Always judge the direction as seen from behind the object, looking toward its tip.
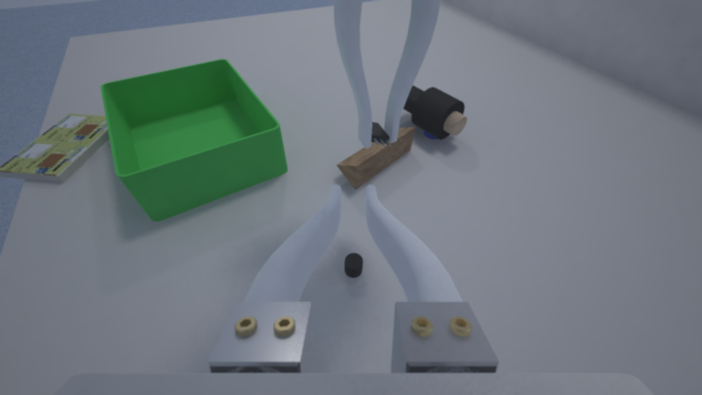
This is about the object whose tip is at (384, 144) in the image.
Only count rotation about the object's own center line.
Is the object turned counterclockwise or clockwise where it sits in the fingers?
counterclockwise

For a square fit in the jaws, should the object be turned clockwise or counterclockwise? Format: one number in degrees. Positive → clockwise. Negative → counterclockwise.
18
